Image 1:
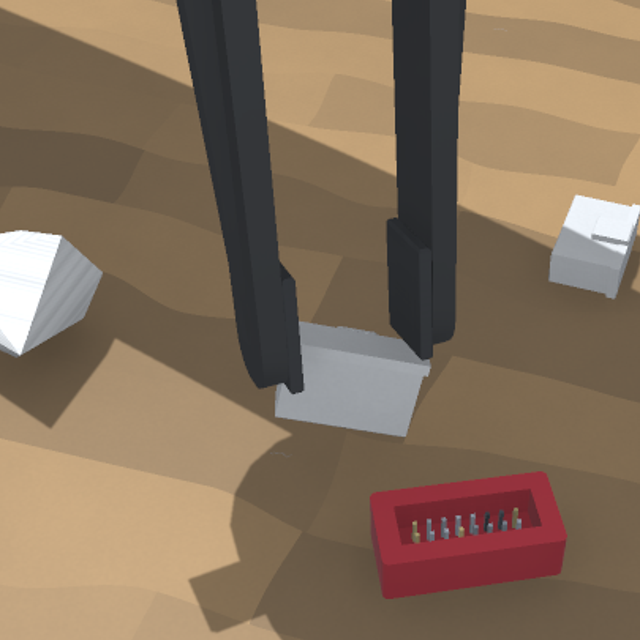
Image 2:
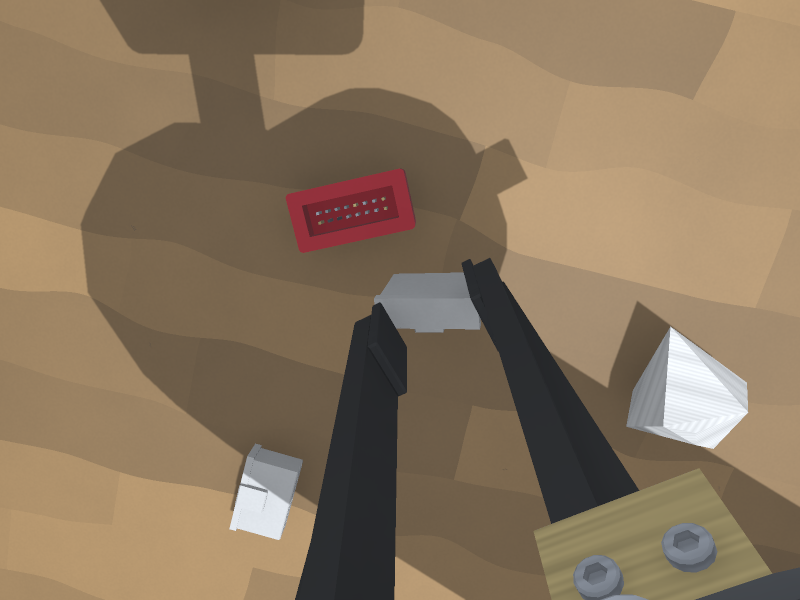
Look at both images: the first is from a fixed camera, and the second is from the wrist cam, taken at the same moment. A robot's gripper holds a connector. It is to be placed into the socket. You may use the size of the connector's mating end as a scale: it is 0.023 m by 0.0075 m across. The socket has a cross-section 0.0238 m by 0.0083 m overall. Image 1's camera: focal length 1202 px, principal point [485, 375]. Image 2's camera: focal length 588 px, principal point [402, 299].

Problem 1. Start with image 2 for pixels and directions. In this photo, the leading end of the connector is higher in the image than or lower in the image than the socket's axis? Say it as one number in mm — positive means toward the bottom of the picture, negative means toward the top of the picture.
18.5

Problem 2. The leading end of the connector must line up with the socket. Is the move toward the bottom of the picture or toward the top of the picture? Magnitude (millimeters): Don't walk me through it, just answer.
Up, 18.5 mm

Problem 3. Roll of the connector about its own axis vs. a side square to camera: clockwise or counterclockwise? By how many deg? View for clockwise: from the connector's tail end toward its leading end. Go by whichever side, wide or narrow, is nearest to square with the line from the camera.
Counterclockwise, 29°

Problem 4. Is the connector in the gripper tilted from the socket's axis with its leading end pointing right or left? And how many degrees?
Right, 12°

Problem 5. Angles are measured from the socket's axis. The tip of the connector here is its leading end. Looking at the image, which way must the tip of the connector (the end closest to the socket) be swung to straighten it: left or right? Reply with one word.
left

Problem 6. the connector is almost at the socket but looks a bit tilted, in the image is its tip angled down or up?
its tip is angled up.

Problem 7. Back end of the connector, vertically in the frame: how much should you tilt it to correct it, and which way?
15°, up

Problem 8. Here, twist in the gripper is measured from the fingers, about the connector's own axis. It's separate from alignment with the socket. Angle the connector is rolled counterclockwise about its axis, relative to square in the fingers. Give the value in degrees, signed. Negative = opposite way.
-21

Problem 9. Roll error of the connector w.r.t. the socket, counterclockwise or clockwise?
Clockwise

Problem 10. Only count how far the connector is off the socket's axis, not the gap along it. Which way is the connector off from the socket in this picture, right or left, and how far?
Right, 22.9 mm

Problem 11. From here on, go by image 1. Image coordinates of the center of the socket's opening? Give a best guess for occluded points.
[467, 516]

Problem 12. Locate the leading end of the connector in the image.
[340, 416]

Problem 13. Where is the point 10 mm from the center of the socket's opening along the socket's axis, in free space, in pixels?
[470, 476]

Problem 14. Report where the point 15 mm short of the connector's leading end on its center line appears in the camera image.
[358, 343]

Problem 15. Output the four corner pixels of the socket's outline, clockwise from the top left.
[393, 506], [530, 488], [542, 525], [401, 545]

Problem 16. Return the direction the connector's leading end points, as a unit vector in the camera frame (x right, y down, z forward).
[-0.27, 0.84, 0.46]

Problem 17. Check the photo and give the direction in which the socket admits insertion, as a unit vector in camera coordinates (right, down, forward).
[-0.06, 0.72, 0.69]

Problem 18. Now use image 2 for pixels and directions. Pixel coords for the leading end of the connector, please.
[439, 285]

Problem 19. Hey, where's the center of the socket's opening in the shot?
[350, 211]

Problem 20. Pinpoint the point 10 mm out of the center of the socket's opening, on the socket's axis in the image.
[344, 214]

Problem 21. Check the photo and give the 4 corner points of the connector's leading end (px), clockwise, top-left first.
[394, 273], [483, 271], [485, 298], [398, 299]

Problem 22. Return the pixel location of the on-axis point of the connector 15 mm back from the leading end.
[426, 313]

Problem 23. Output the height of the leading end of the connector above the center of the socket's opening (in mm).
3.6 mm

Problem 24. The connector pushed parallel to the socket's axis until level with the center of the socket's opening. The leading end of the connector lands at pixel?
[439, 283]

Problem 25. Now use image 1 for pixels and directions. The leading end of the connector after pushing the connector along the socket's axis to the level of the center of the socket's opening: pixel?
[340, 430]
